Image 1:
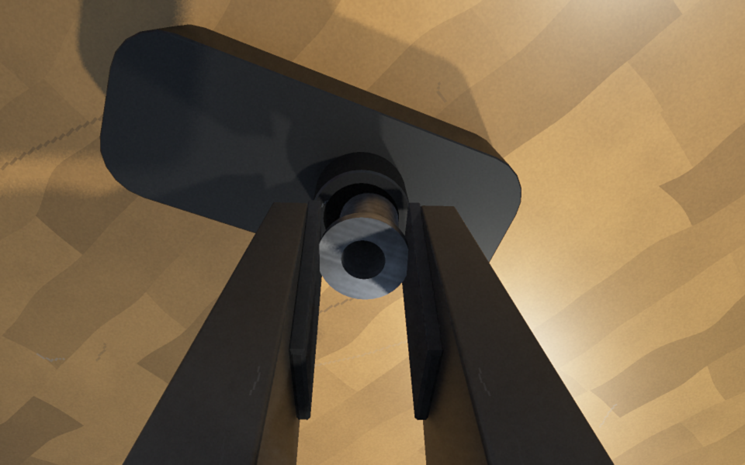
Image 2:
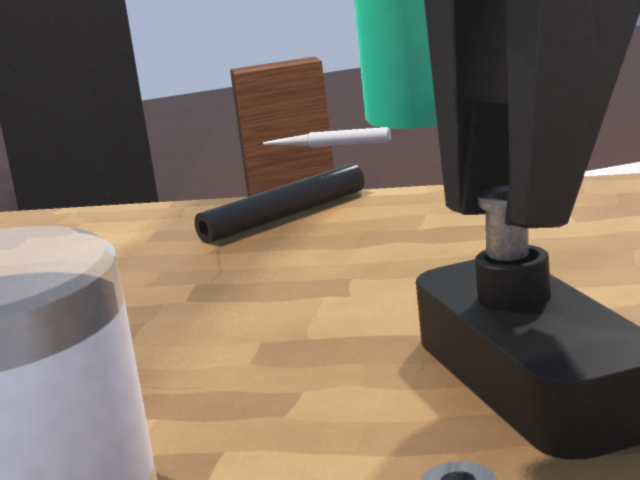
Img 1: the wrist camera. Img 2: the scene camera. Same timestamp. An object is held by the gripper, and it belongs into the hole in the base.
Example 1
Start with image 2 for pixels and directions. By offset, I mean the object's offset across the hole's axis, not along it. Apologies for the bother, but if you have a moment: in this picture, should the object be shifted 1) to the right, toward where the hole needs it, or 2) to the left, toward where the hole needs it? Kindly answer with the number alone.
1
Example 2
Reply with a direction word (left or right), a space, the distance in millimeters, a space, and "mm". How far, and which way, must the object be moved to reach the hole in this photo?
right 1.1 mm
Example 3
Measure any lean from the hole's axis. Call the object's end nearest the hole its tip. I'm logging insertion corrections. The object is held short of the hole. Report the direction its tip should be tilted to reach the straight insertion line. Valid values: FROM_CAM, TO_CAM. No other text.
TO_CAM
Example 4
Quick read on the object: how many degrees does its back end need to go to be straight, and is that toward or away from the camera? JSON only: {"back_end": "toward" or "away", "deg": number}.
{"back_end": "away", "deg": 4}
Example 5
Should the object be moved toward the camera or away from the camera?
toward the camera
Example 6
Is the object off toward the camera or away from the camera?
away from the camera
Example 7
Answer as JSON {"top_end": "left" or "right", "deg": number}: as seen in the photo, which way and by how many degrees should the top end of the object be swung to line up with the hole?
{"top_end": "left", "deg": 3}
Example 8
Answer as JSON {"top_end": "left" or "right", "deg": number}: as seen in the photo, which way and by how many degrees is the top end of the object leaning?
{"top_end": "right", "deg": 3}
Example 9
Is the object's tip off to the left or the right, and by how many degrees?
The left, 3°
